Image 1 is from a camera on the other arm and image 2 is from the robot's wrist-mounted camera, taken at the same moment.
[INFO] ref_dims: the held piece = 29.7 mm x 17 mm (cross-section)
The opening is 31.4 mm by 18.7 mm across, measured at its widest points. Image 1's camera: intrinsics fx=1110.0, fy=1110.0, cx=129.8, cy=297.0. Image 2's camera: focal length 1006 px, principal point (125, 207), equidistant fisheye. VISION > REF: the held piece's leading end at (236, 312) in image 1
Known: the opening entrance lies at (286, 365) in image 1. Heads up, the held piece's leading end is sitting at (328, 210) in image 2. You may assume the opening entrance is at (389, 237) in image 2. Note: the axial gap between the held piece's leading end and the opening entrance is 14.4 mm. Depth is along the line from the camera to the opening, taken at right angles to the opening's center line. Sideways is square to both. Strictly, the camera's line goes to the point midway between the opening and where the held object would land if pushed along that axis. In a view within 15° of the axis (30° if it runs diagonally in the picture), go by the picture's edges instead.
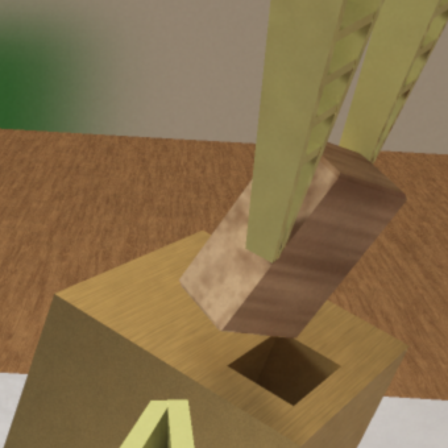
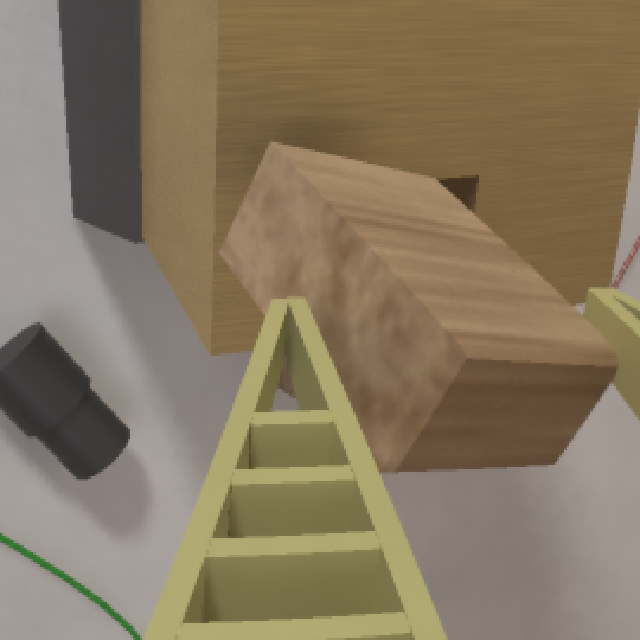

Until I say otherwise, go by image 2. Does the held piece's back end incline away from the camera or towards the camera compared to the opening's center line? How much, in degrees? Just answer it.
Away, 14 deg

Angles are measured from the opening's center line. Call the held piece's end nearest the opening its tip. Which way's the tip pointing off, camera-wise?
Toward the camera.

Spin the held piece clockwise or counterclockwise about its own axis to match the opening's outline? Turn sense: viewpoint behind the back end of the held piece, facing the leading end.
Counterclockwise

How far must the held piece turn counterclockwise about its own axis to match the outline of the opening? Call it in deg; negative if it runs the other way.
19

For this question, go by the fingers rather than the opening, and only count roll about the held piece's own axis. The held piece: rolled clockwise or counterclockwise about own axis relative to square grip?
Clockwise

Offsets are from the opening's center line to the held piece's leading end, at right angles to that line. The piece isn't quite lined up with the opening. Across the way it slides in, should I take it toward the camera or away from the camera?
away

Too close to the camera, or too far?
Too close.

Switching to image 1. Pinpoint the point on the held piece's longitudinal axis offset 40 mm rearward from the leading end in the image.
(341, 176)

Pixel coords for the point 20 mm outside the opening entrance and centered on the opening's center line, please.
(317, 298)

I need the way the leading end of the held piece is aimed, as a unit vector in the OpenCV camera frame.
[-0.53, 0.75, 0.39]

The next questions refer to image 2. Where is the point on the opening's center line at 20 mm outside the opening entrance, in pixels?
(448, 289)

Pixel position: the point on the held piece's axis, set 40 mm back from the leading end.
(497, 396)

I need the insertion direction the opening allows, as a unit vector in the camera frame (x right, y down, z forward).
[-0.20, -0.35, 0.92]

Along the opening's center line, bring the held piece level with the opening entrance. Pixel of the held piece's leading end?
(292, 176)

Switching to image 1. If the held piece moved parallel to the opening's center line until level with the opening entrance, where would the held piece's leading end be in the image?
(215, 363)

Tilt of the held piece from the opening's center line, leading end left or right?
Left

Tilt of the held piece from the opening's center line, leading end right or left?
Left
